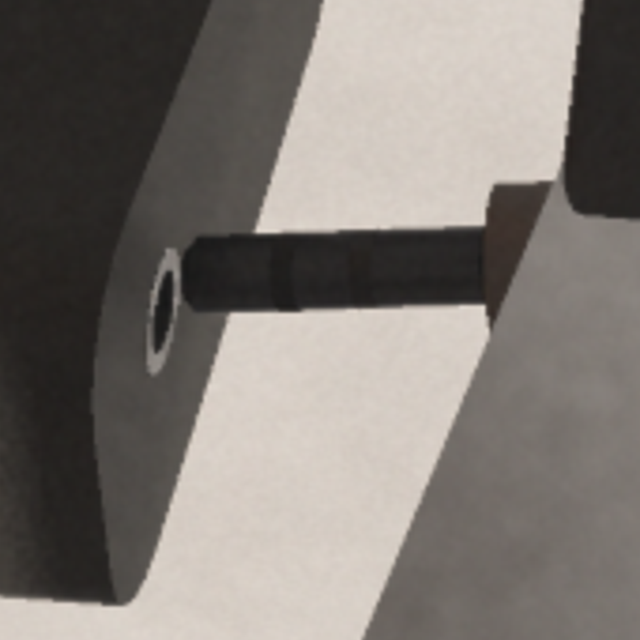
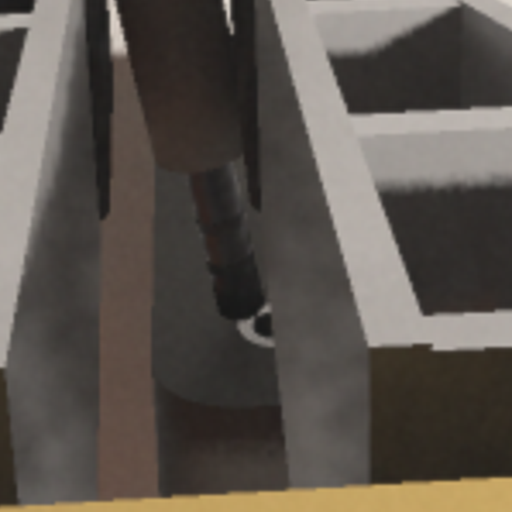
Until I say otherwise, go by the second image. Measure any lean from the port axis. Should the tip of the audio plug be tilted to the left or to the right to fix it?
The tip should be tilted to the left.
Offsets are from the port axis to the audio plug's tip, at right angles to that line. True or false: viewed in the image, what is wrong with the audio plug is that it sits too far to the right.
False
